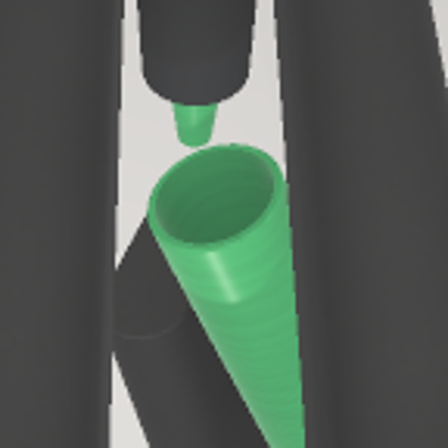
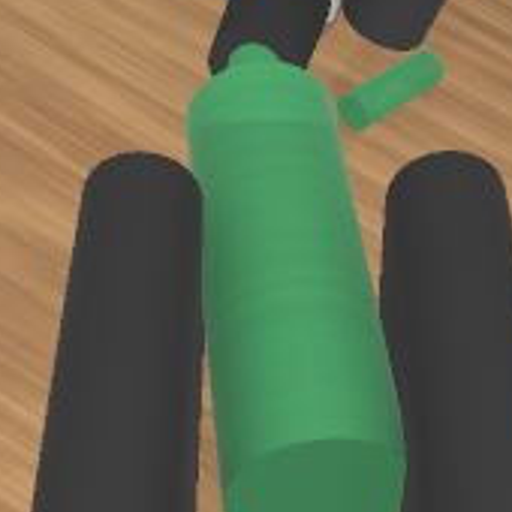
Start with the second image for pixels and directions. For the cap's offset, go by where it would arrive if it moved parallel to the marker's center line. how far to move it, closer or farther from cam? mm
farther, 4.6 mm

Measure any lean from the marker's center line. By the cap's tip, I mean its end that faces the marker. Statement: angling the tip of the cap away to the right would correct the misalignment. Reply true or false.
true

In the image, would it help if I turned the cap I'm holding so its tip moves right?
Yes

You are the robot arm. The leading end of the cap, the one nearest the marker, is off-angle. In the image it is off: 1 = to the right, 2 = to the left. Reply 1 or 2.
2

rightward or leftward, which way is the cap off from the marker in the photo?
rightward

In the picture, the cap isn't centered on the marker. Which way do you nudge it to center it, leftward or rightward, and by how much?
Leftward, 2.4 mm

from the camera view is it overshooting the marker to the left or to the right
to the right
